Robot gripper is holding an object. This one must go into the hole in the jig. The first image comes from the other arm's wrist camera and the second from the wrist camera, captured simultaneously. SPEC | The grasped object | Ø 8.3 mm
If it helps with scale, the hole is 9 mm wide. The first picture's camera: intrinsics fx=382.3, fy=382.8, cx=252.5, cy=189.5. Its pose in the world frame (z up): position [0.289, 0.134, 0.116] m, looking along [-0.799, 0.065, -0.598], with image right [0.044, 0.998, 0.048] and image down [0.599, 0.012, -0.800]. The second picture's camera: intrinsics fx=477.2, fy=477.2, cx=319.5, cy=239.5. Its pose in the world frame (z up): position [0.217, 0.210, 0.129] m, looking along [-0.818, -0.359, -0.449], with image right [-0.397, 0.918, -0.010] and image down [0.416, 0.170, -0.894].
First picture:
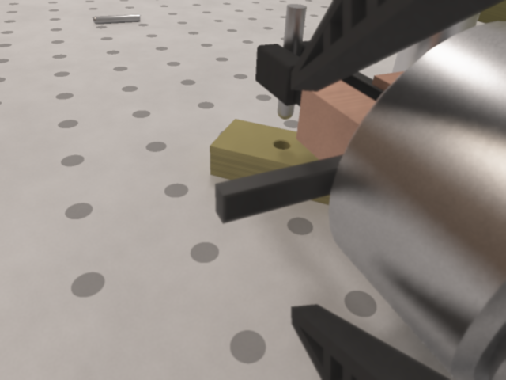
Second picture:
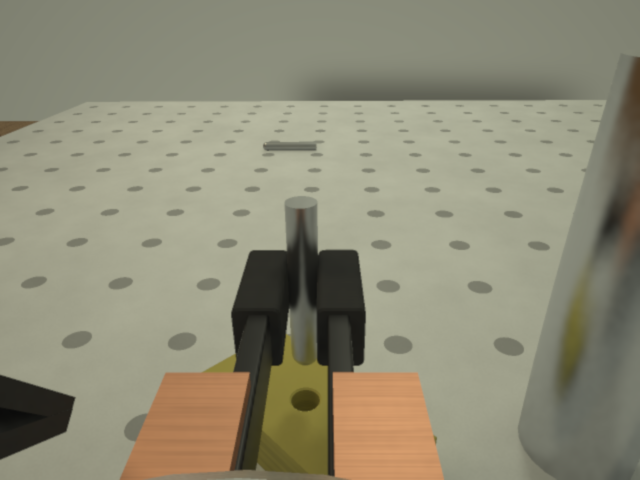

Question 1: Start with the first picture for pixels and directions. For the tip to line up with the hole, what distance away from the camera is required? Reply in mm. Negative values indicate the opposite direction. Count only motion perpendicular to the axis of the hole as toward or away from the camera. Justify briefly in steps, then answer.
The first picture: tip at (284, 118), hole at (282, 144)
The second picture: tip at (305, 361), hole at (305, 399)
Let g be the gap along the axis, d the offset away from the first picture's camera, and s the offset to the right in the first picture
s ≈ -0.1 mm
In the first picture it looks 12.8 mm out along the axis: 0.87 g + 0.49 d = 12.8
In the second picture it looks 0.4 mm across the axis (right is positive): 0.58 d + 0.81 s = 0.4
Solving: g = 14.2 mm, d = 0.8 mm
Answer: -0.8
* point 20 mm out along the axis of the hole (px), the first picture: (285, 108)
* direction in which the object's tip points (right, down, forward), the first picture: [-0.05, 0.80, 0.60]
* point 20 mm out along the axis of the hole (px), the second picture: (303, 348)
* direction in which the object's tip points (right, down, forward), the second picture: [0.01, 0.89, 0.45]
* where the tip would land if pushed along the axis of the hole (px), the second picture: (306, 397)
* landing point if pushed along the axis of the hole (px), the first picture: (282, 143)
